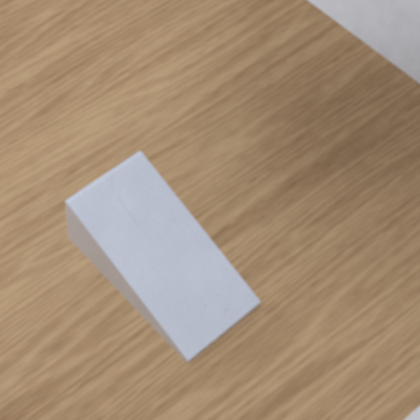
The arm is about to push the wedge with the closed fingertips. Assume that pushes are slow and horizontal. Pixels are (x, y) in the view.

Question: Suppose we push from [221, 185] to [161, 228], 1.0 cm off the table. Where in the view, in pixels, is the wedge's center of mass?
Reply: [145, 242]

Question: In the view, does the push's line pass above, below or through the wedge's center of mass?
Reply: Through it

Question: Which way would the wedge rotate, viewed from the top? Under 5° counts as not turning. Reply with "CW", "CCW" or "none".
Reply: none
